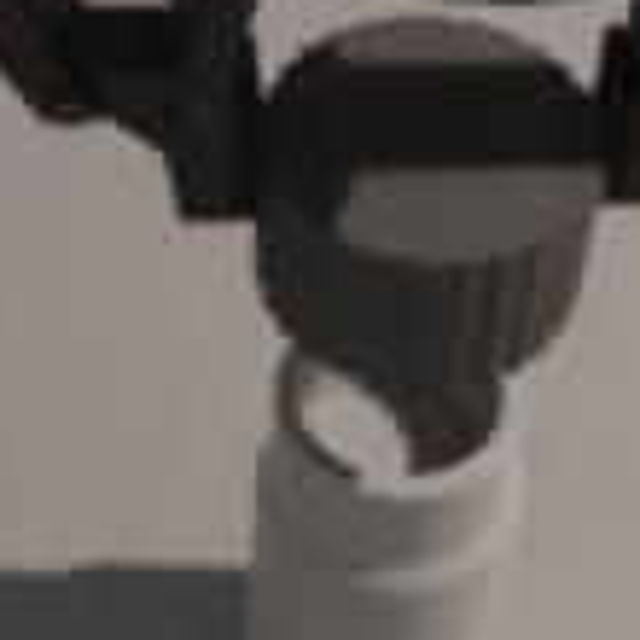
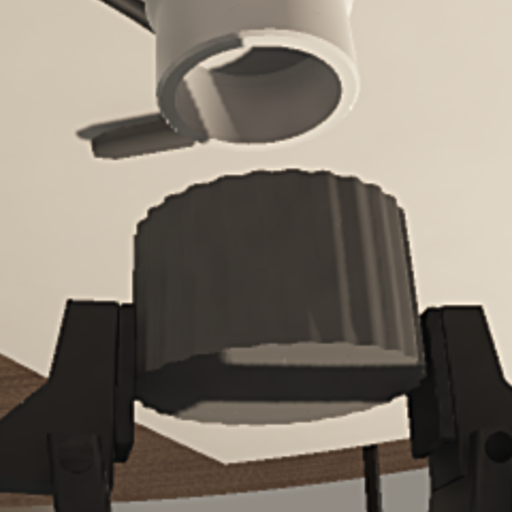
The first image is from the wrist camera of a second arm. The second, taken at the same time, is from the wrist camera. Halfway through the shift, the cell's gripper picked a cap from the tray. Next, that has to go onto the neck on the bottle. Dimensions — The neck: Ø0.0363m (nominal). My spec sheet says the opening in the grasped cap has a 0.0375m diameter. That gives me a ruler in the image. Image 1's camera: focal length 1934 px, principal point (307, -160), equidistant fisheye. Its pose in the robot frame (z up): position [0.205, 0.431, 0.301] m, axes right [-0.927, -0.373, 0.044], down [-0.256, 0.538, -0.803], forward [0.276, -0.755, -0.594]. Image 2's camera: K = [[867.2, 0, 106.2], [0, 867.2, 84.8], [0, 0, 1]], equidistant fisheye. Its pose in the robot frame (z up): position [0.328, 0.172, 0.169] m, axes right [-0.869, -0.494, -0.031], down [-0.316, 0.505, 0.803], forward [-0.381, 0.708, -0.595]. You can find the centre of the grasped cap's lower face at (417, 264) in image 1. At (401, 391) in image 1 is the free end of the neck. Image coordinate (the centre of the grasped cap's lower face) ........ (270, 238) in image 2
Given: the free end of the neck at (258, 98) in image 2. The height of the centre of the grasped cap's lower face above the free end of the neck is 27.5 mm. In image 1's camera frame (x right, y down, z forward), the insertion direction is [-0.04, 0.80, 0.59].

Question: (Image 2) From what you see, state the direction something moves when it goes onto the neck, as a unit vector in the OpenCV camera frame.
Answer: [0.03, -0.80, 0.59]

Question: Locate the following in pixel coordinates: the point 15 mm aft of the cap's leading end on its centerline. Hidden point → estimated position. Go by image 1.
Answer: (426, 187)

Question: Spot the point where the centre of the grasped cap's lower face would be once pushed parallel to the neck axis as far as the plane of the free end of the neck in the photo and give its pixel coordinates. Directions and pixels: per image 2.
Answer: (259, 97)

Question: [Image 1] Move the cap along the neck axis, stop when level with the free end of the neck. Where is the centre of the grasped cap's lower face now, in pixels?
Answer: (400, 389)

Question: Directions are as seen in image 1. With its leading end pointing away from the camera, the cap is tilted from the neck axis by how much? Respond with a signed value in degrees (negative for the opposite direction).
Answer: 0

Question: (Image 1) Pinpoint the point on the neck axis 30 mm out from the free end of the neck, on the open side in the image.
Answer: (419, 253)

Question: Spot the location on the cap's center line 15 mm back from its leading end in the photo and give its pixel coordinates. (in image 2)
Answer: (275, 326)

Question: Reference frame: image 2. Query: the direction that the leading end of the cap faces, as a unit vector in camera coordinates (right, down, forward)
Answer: [0.03, -0.81, 0.59]
